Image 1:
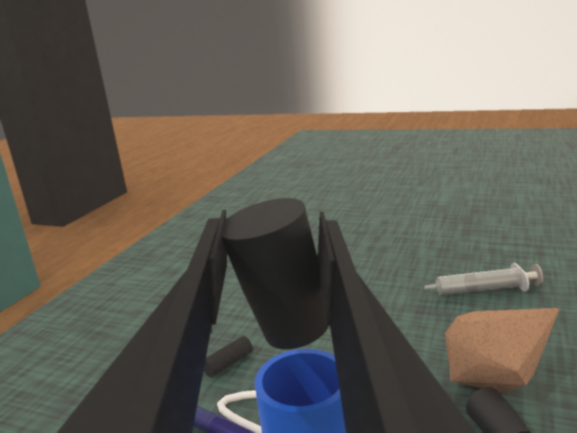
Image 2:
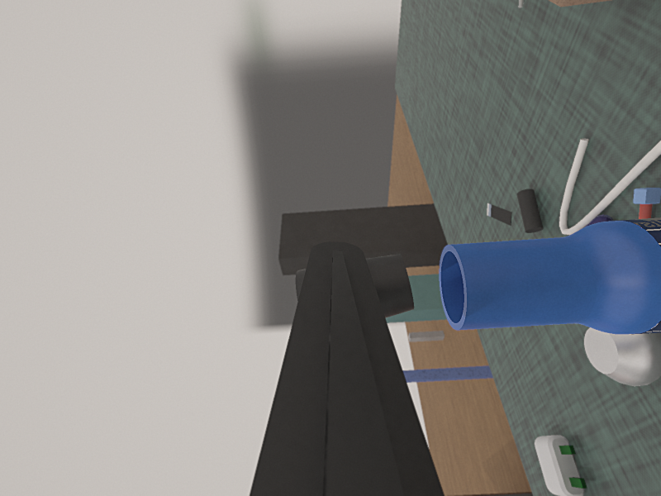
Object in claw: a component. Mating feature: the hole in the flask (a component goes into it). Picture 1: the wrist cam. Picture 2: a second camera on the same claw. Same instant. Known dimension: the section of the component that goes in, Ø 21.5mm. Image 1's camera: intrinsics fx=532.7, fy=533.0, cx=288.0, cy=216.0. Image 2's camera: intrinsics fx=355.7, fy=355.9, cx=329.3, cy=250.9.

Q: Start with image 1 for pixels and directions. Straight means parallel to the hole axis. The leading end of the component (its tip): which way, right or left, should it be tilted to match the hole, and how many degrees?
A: Left, 10°
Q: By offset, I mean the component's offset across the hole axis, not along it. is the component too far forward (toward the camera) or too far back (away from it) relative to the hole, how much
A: too far back, 5.0 mm
